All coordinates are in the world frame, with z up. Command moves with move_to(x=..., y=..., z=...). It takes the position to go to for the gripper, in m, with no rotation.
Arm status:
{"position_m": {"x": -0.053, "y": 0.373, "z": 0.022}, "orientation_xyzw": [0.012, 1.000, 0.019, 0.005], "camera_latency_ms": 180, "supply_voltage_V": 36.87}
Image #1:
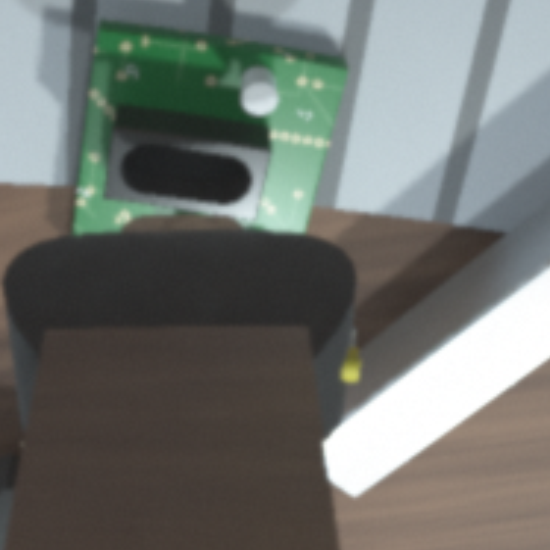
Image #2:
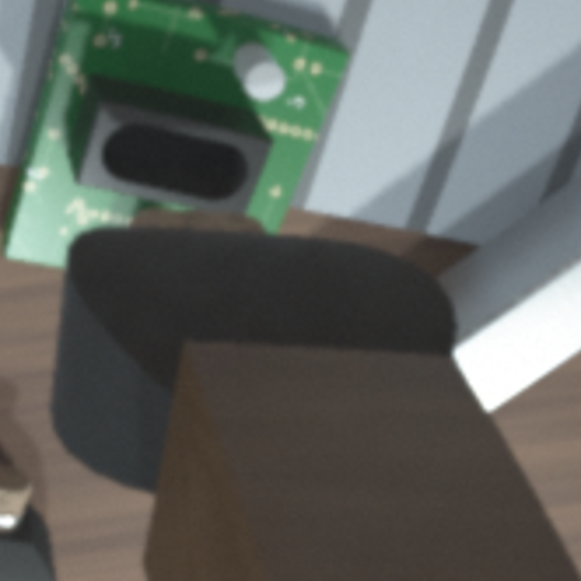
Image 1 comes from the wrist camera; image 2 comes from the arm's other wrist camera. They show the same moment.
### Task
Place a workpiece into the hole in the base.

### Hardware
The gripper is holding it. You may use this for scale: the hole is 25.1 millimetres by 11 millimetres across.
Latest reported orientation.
[0.012, 1.000, 0.019, 0.005]
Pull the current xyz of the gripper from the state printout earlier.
{"x": -0.053, "y": 0.373, "z": 0.022}
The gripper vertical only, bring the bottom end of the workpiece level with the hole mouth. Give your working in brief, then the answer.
Now at {"x": -0.053, "y": 0.373, "z": 0.022}
Move by {"x": 0.000, "y": 0.000, "z": -0.018}
x: -0.053 + 0.000 = -0.053
y: 0.373 + 0.000 = 0.373
z: 0.022 - 0.018 = 0.004
=> move_to(x=-0.053, y=0.373, z=0.004)
